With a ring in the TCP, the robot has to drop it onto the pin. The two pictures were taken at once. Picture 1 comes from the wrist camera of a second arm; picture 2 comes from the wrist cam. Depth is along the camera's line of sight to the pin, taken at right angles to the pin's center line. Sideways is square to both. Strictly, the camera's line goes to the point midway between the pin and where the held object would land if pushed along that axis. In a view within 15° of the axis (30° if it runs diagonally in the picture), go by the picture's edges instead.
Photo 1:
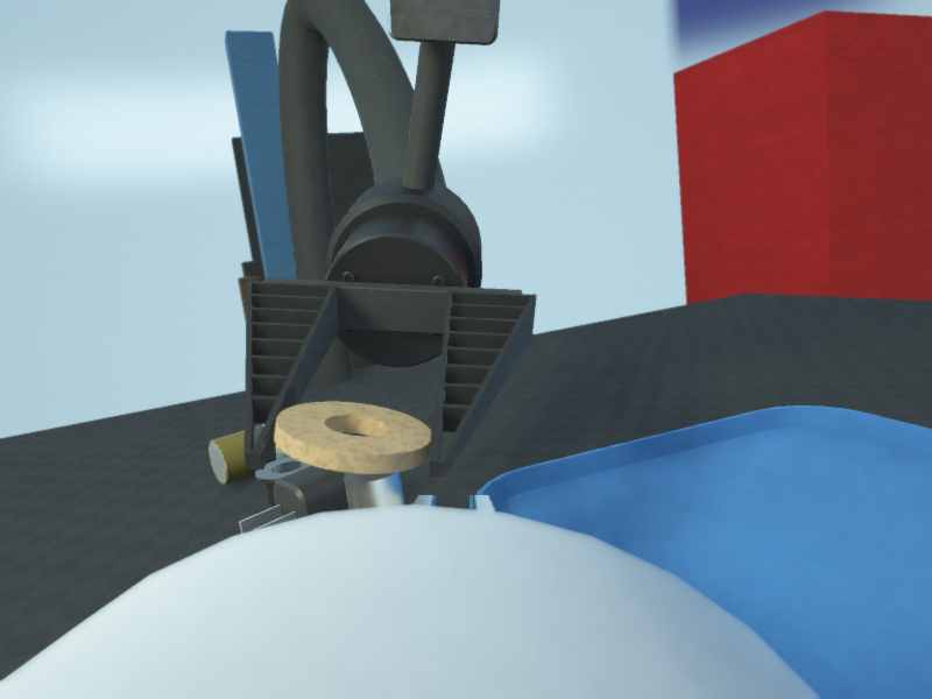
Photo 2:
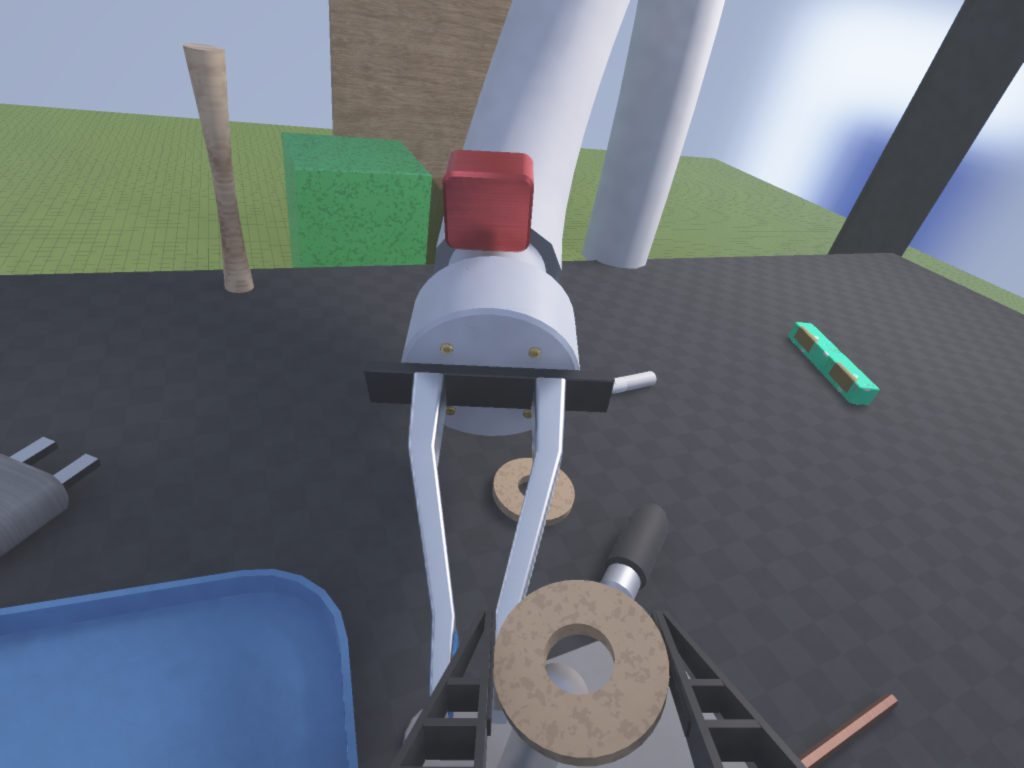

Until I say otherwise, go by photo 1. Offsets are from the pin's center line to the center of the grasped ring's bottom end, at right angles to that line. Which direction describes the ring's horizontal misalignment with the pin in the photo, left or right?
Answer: Left
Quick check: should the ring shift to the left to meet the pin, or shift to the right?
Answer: It should shift to the right.
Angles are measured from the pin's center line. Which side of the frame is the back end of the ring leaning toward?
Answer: Right
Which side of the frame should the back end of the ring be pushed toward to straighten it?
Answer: Left
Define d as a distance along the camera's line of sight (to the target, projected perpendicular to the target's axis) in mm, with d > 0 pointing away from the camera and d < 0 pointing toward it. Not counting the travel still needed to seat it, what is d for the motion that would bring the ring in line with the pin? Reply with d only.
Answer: 1.5
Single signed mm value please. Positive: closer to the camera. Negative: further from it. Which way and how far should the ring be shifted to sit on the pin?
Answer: -1.5
